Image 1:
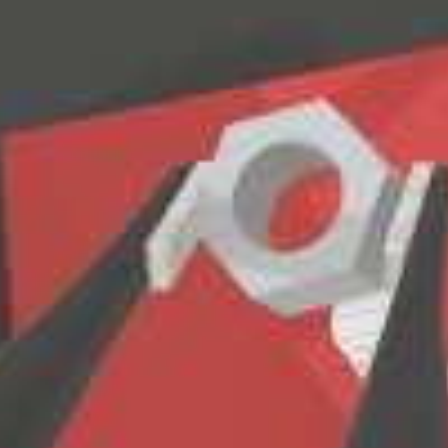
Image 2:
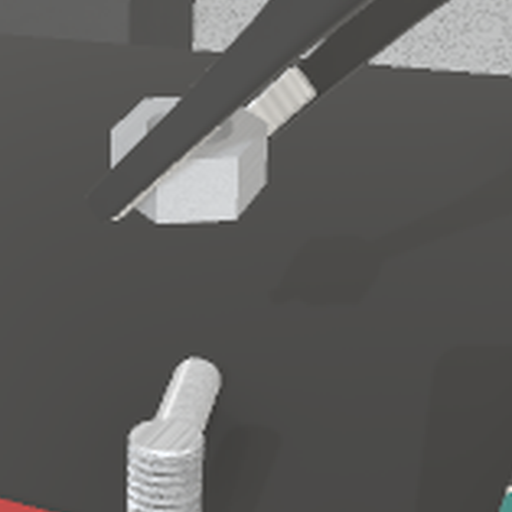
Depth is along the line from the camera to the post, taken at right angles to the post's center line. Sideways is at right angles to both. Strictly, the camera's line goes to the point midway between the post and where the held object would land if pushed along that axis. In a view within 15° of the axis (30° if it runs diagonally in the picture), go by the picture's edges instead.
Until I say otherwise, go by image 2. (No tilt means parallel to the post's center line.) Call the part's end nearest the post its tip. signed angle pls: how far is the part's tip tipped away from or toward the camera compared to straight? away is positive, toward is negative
+10°

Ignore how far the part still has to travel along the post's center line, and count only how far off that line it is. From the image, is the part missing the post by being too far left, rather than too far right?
No

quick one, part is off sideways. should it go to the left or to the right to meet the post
to the left

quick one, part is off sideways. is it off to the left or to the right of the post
to the right
